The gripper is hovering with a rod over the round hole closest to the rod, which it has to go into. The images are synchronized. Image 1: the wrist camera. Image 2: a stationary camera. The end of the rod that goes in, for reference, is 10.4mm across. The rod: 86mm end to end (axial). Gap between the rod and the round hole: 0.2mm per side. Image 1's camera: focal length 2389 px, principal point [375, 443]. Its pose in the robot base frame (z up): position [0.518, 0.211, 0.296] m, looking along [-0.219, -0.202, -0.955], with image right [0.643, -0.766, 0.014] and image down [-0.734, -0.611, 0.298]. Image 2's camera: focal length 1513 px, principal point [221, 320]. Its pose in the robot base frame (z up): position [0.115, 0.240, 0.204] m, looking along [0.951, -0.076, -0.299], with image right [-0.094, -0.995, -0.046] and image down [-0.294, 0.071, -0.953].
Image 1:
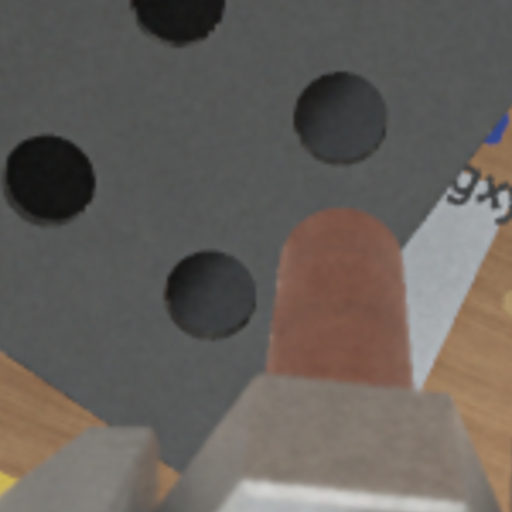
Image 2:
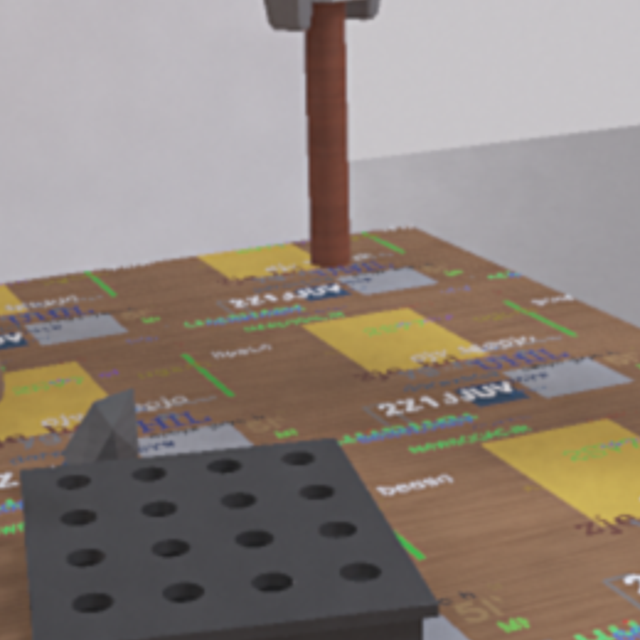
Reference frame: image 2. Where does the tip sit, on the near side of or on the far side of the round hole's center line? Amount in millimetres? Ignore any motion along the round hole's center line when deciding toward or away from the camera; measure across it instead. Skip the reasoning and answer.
0.1 mm to the far side
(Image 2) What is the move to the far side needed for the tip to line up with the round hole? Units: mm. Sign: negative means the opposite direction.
-0.1
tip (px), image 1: [341, 268]
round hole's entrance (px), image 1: [340, 119]
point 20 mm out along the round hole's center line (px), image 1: [340, 151]
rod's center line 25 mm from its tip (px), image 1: [340, 347]
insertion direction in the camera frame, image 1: [-0.01, -0.30, 0.95]
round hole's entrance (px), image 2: [337, 529]
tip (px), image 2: [330, 262]
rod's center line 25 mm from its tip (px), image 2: [328, 166]
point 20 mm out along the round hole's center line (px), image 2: [335, 461]
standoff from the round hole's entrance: 74.6 mm
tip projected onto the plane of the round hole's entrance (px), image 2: [337, 529]
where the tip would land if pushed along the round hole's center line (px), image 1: [341, 118]
